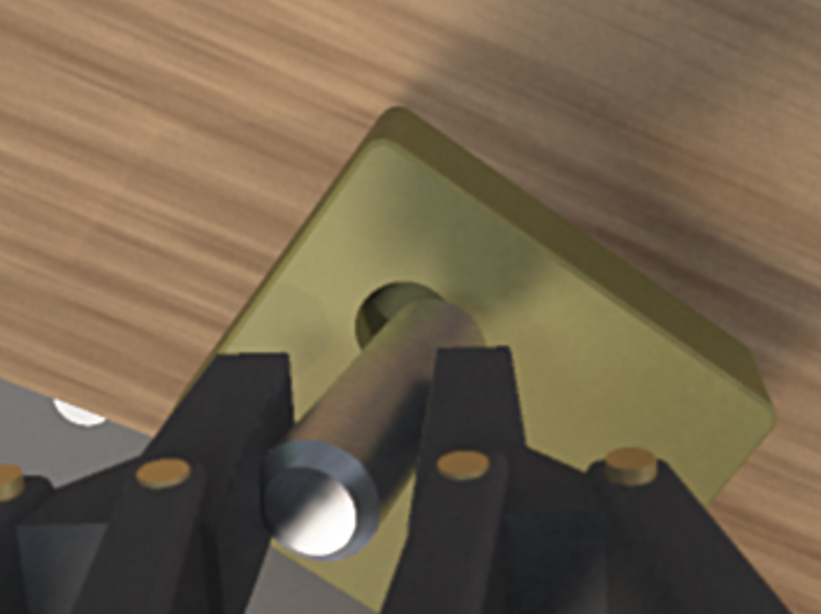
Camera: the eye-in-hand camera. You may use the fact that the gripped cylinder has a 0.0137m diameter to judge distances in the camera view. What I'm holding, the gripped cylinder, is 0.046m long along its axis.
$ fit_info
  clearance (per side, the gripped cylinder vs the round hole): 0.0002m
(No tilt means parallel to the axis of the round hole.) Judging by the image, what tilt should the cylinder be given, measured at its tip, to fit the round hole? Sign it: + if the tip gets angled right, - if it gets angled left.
-13°
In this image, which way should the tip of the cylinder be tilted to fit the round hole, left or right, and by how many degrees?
Left, 13 degrees
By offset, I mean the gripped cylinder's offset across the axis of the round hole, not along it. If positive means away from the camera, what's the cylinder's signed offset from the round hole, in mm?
-3.8 mm
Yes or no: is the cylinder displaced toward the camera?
Yes
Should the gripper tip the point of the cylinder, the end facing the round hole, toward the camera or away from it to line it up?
Away from it
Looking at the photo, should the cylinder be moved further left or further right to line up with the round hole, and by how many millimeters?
Further left, 5.0 mm
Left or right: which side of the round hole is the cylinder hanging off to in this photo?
right
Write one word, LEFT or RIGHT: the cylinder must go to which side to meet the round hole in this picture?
LEFT
